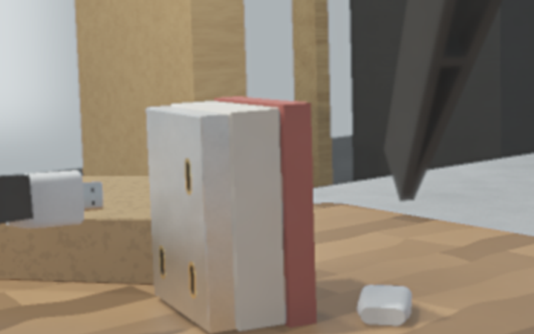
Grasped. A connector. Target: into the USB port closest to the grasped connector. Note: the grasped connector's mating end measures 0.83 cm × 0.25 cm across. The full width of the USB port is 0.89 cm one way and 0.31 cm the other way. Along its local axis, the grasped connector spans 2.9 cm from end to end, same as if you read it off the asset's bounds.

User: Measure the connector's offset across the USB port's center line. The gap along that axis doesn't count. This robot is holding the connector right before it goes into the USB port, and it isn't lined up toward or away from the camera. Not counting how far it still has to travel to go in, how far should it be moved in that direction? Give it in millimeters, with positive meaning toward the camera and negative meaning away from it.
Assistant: +7.9 mm
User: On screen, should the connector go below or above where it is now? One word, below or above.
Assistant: above
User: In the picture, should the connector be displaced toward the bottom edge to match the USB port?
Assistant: No
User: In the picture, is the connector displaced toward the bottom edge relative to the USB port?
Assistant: Yes
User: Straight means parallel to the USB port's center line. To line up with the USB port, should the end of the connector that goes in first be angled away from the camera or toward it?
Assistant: toward
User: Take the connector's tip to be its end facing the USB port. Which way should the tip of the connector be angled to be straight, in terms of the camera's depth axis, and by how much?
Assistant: Toward the camera, 9°
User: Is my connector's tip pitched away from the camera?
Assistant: Yes.
